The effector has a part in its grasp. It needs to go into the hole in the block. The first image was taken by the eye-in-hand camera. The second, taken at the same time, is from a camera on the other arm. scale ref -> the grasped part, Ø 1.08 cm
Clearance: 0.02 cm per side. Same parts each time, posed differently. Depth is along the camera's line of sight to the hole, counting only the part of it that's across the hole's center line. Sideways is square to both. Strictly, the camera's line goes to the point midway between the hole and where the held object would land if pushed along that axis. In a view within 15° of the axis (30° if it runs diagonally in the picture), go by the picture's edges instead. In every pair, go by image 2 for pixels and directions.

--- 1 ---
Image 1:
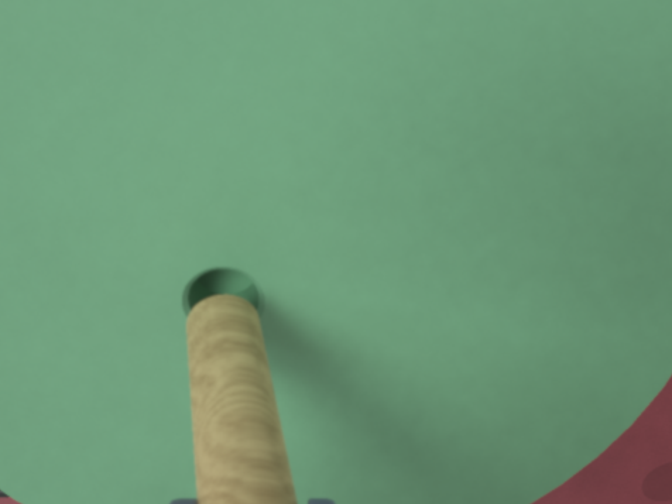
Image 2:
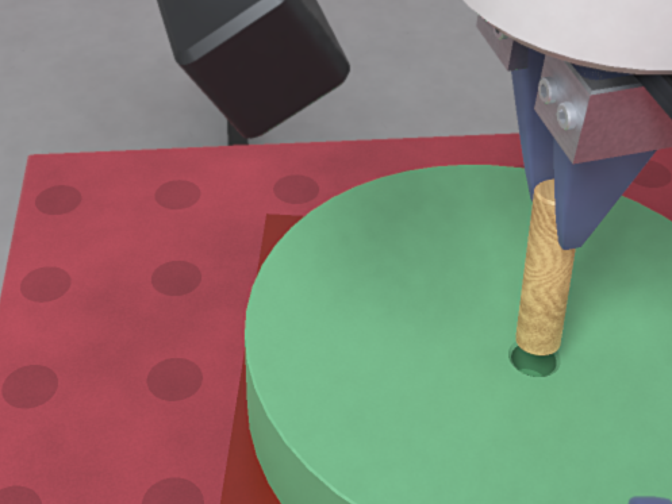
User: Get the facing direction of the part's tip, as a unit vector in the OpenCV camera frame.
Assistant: [0.04, 0.84, 0.54]
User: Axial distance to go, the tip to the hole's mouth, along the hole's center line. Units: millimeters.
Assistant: 5.5 mm

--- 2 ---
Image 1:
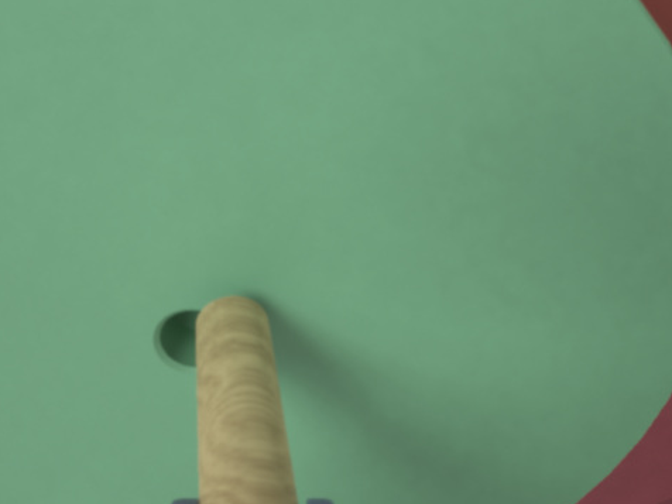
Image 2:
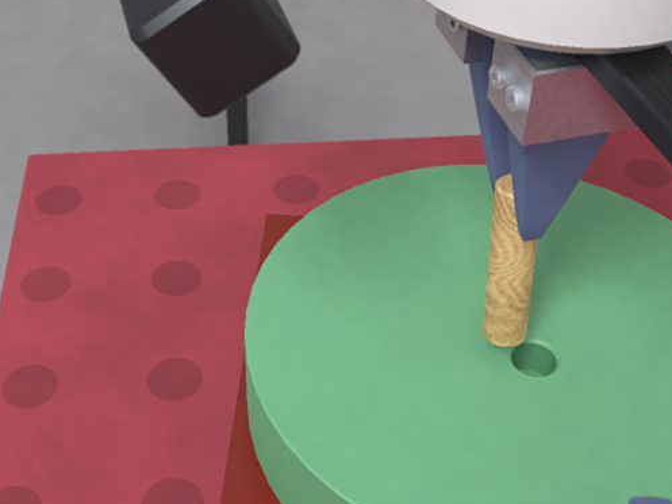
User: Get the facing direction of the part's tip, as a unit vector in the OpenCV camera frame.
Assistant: [0.05, 0.85, 0.53]
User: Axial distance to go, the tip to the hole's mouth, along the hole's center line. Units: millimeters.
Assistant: 3.1 mm

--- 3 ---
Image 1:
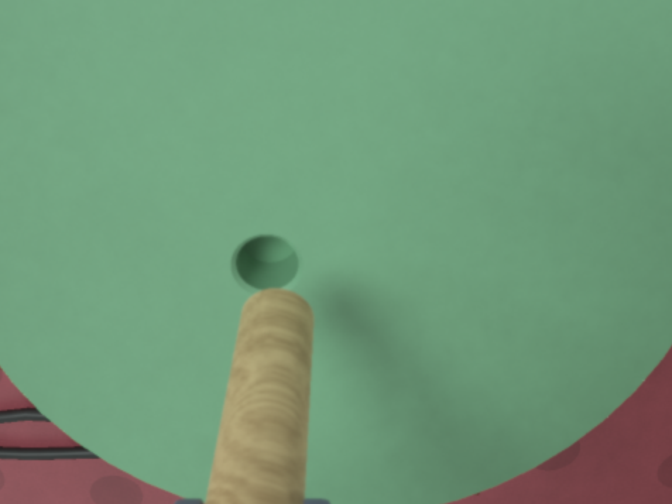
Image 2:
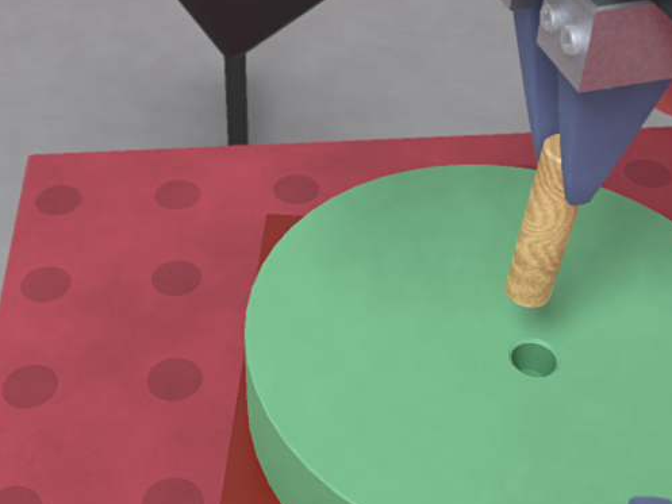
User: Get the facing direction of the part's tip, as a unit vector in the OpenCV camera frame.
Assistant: [-0.03, 0.75, 0.66]
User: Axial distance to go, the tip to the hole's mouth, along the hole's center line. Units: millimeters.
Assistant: 21.7 mm

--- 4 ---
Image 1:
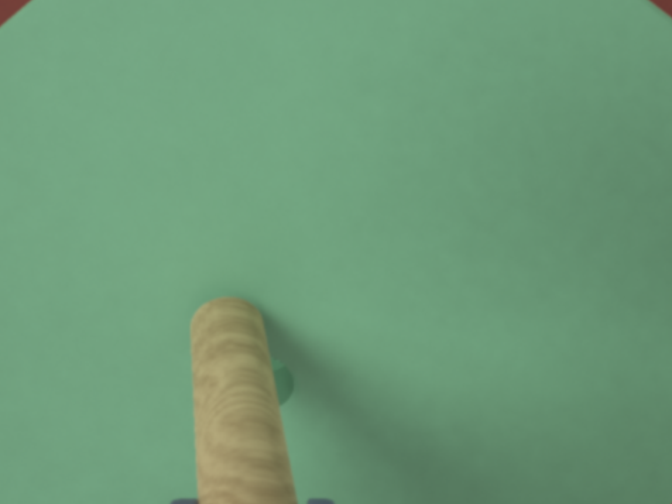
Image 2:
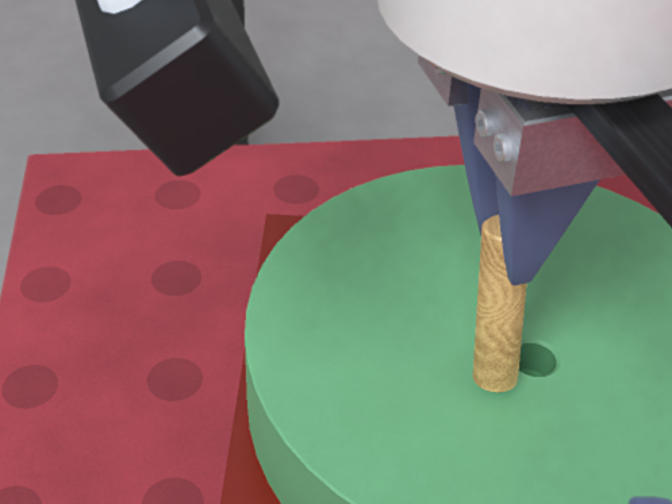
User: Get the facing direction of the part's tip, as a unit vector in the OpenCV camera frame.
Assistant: [0.06, 0.85, 0.52]
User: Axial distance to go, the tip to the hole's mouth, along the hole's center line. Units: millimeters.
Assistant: 0.9 mm
